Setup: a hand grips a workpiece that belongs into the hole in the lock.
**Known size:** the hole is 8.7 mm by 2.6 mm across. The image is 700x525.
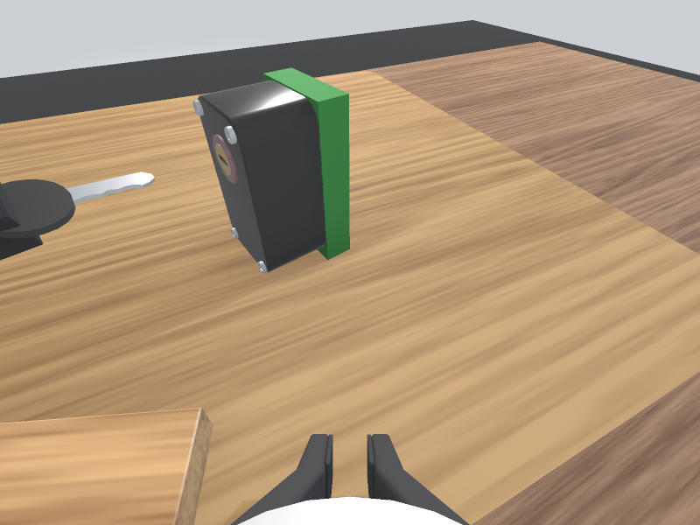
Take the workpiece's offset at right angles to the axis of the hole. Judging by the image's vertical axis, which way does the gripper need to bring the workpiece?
Down
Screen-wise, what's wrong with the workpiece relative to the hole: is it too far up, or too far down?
It's too far up on the screen.
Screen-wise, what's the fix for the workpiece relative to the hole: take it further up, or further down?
Take it further down on the screen.
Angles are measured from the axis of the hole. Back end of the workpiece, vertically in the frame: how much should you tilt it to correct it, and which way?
3°, down
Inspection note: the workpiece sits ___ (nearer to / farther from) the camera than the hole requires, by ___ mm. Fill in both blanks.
Farther from, 11 mm
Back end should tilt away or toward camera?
away
